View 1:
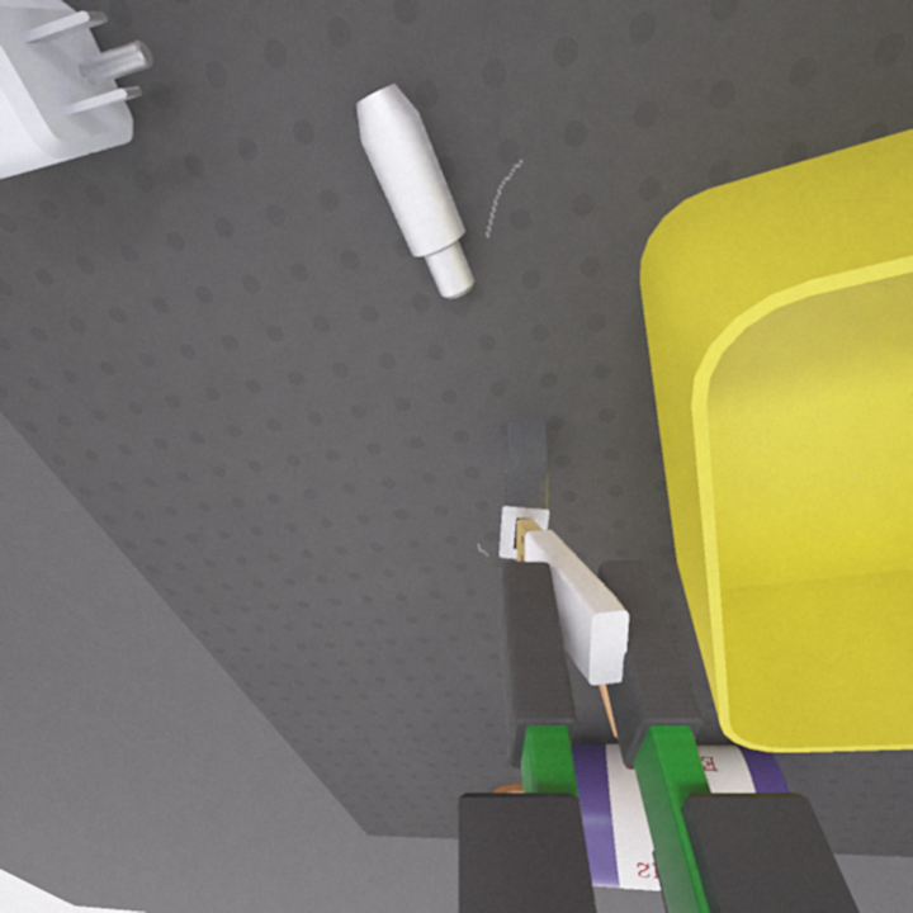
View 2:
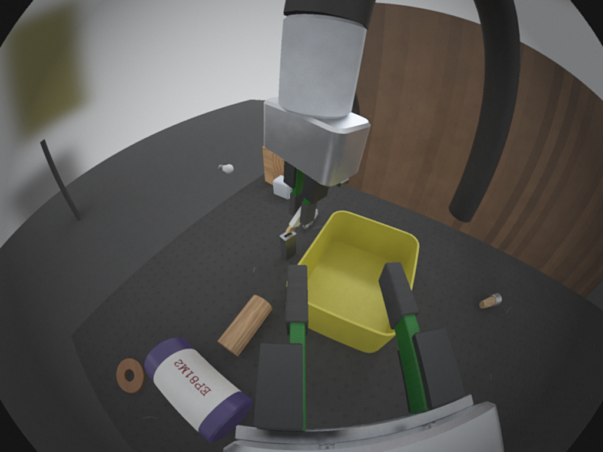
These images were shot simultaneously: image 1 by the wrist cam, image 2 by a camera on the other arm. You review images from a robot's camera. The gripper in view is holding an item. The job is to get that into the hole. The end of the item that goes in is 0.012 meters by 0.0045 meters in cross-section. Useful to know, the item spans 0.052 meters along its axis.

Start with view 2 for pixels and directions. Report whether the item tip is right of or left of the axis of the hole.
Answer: right
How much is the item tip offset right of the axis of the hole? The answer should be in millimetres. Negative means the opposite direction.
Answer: +2.2
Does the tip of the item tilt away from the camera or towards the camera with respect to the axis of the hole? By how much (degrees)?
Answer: 4° towards
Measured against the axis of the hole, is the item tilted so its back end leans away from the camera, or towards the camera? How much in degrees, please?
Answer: 4° away
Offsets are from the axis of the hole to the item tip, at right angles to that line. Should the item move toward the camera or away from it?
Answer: toward
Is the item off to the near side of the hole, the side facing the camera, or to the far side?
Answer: far
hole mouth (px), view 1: (523, 534)
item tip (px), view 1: (524, 540)
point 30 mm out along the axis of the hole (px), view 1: (520, 627)
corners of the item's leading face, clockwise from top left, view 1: (516, 519), (533, 518), (532, 560), (516, 562)
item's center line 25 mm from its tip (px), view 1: (556, 581)
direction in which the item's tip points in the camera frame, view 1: [-0.16, -0.22, 0.96]
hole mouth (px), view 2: (287, 234)
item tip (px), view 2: (289, 231)
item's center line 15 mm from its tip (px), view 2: (294, 223)
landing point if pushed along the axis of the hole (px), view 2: (289, 233)
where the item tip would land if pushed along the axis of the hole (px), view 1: (524, 527)
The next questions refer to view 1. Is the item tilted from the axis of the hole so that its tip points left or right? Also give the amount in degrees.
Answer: 17° left
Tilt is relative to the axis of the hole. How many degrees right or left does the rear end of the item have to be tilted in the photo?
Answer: 17° left.
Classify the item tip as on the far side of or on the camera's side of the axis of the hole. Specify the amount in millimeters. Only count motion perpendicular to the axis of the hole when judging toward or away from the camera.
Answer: 2.6 mm to the camera's side
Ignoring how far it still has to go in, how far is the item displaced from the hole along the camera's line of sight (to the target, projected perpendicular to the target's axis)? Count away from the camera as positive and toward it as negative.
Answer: -2.6 mm
